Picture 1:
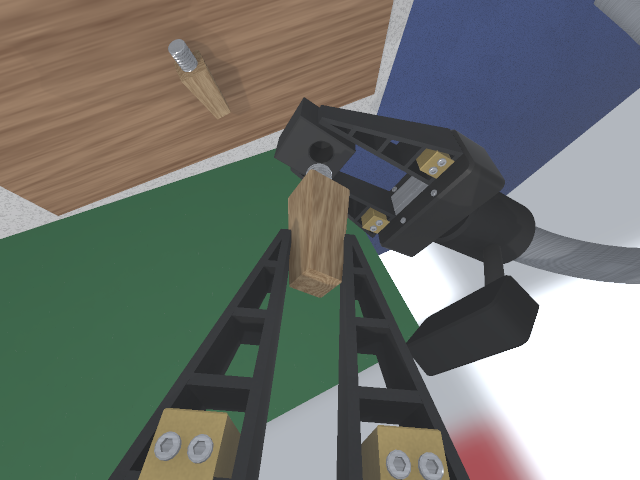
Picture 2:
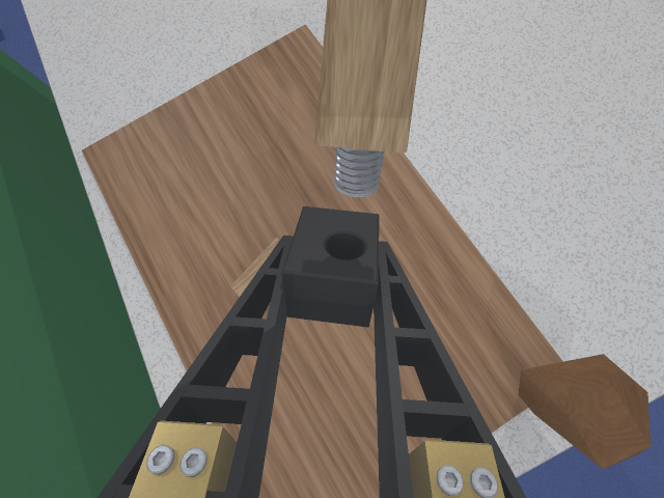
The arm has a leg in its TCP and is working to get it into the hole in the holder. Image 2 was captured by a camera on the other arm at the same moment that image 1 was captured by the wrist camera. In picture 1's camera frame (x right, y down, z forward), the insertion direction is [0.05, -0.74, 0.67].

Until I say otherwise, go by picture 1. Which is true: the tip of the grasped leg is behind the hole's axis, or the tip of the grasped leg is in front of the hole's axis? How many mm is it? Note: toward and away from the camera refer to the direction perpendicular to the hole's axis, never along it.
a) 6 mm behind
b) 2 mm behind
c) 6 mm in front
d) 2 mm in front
d
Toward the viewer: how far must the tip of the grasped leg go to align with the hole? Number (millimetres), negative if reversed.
-2
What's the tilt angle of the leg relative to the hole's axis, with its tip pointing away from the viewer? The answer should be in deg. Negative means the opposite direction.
-1
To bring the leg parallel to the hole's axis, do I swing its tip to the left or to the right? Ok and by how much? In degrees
1 degree right
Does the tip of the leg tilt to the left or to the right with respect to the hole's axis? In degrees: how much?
1 degree left
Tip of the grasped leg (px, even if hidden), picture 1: [319, 173]
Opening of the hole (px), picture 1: [321, 153]
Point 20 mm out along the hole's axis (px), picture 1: [320, 170]
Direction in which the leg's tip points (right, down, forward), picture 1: [0.02, -0.75, 0.66]
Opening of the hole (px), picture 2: [345, 244]
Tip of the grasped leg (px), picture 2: [356, 185]
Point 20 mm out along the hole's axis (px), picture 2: [349, 203]
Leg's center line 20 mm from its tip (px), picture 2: [362, 129]
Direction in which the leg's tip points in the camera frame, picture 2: [-0.04, 0.71, 0.70]
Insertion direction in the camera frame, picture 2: [-0.04, 0.73, 0.68]
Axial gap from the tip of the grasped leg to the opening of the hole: 27 mm
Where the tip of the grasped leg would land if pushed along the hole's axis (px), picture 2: [349, 242]
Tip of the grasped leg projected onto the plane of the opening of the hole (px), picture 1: [320, 150]
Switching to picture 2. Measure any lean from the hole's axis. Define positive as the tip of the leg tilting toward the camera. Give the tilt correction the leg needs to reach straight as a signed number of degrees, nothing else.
2
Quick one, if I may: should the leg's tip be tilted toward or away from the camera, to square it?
Toward
